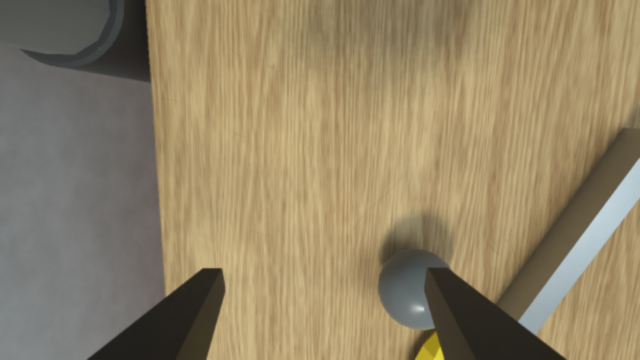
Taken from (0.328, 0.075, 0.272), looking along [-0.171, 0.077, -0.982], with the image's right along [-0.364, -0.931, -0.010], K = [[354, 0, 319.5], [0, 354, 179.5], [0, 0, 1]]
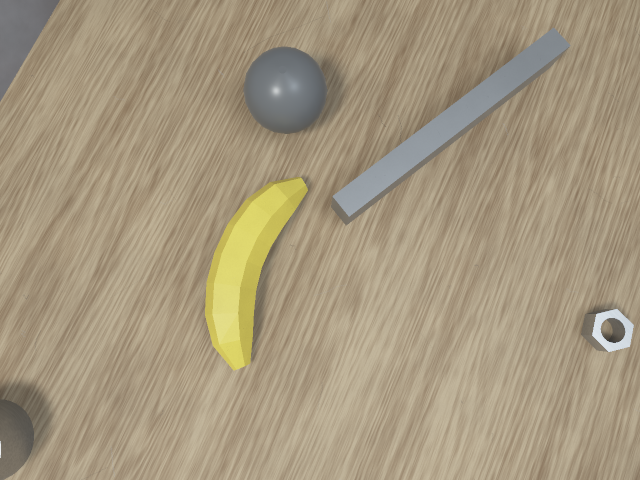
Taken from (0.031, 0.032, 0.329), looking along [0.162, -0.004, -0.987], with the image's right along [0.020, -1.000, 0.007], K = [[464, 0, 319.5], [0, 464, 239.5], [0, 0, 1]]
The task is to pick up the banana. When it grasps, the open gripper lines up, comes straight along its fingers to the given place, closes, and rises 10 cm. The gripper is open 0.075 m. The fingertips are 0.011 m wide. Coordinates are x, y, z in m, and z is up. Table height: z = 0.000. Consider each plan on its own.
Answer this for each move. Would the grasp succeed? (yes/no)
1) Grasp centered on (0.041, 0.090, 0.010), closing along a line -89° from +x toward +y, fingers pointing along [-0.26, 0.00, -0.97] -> yes
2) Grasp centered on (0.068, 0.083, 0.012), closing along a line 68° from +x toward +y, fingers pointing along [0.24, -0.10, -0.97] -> yes
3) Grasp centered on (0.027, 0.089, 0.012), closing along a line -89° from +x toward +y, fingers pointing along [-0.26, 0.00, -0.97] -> yes
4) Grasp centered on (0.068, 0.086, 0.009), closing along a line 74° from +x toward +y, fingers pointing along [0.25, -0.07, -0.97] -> yes
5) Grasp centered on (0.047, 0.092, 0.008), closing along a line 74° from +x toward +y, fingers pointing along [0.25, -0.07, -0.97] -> yes
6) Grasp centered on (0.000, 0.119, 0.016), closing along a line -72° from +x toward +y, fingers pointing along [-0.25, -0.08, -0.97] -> no
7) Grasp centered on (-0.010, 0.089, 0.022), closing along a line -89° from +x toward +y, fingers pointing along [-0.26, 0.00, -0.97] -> no
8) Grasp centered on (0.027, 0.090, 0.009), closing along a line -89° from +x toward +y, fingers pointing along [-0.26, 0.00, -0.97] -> yes
